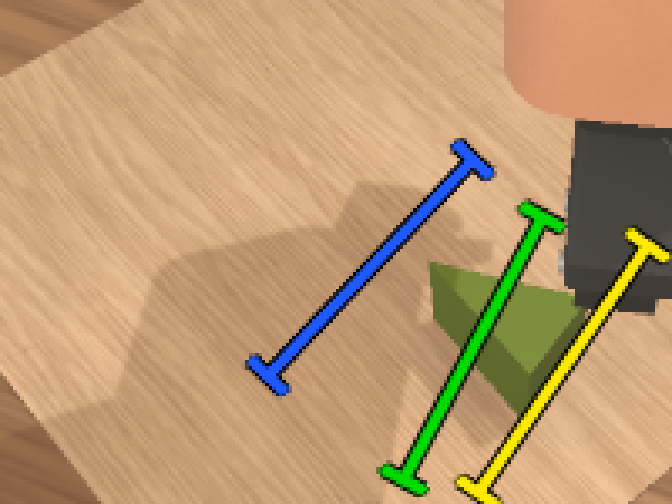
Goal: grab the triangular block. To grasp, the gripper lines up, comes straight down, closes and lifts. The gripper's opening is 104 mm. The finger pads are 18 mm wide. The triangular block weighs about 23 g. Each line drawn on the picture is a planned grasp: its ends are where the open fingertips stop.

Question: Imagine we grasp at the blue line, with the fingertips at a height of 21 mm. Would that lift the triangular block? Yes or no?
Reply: No
